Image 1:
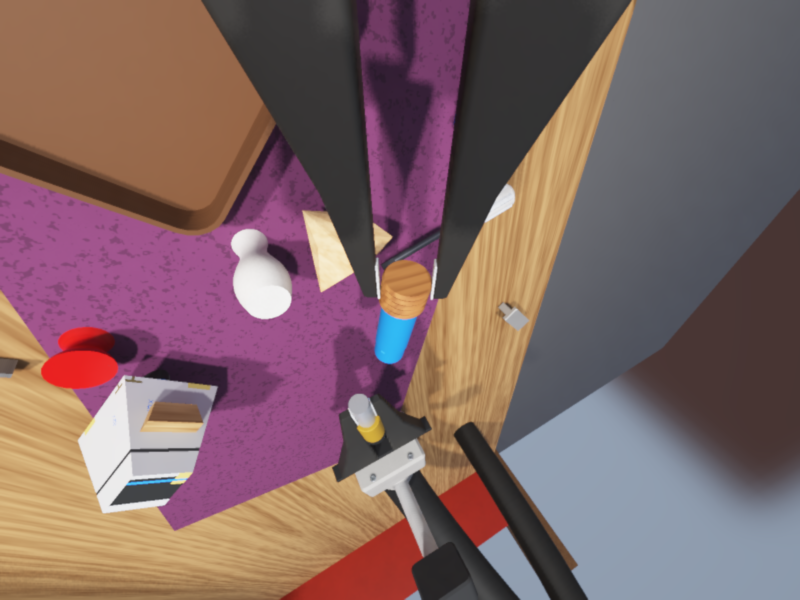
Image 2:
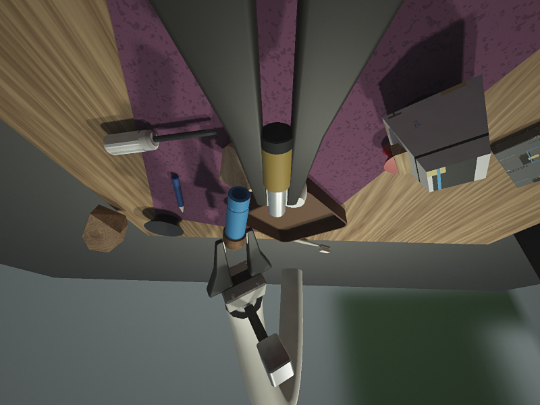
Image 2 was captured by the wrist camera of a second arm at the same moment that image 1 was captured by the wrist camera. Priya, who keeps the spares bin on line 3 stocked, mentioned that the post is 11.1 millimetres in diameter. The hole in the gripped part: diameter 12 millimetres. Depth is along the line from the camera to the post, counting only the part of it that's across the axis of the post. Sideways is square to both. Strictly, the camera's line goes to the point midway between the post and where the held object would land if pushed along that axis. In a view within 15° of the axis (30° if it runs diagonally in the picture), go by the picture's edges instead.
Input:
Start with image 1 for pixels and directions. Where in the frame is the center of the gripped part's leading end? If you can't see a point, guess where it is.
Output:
(389, 350)
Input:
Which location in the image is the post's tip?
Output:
(358, 403)
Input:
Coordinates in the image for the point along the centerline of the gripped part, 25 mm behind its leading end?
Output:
(394, 327)
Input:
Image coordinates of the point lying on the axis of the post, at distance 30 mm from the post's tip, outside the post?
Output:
(347, 383)
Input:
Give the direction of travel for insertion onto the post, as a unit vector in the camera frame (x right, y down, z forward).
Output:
[0.08, 0.58, 0.81]
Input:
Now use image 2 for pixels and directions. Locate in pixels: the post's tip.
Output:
(276, 210)
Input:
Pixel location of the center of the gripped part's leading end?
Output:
(239, 193)
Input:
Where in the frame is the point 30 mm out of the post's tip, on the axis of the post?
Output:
(276, 232)
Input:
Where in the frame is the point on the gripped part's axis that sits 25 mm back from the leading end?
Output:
(237, 214)
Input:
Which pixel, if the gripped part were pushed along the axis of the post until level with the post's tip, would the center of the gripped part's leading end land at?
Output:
(238, 190)
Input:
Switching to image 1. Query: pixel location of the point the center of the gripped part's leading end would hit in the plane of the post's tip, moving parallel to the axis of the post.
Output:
(389, 353)
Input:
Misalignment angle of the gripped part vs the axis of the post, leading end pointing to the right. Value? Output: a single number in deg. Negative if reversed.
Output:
-12
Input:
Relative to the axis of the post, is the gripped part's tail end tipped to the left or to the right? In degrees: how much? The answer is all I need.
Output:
12° right
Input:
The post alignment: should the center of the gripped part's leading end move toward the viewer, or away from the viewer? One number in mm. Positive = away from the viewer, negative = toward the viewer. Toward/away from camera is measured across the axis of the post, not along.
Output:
-21.5
